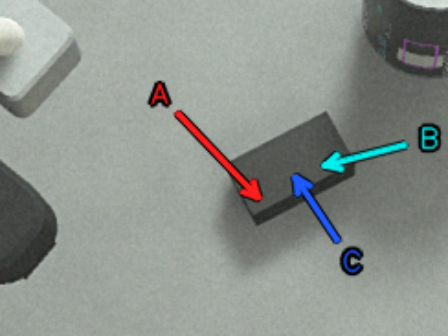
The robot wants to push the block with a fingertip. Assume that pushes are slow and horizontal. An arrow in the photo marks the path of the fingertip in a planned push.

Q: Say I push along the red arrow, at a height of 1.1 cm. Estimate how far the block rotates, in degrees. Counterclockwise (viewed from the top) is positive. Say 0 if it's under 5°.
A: 41
